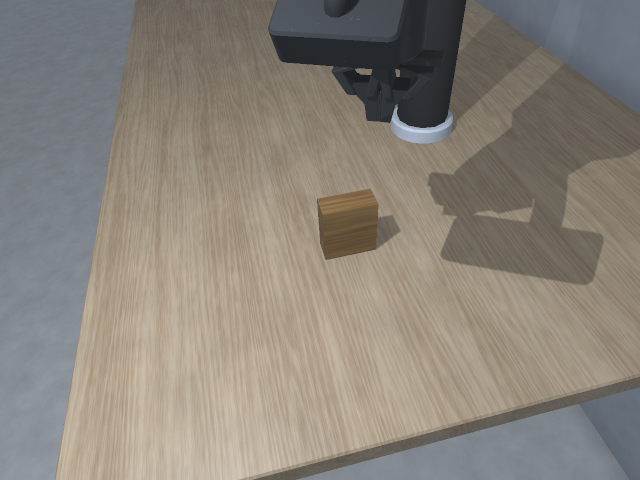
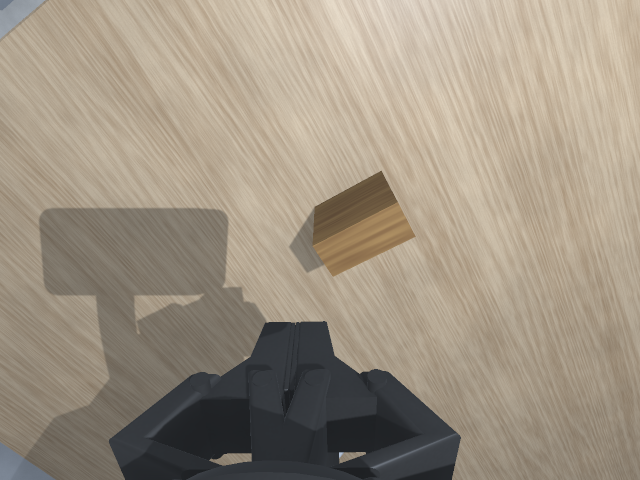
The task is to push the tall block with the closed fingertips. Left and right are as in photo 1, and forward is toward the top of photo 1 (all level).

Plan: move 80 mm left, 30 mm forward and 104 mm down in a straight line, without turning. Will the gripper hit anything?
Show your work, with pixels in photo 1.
Path of the gripper's tip: (380, 115) to (294, 194)
Height above the table: 182 mm to 78 mm
Nothing is in the way.
Answer: No.
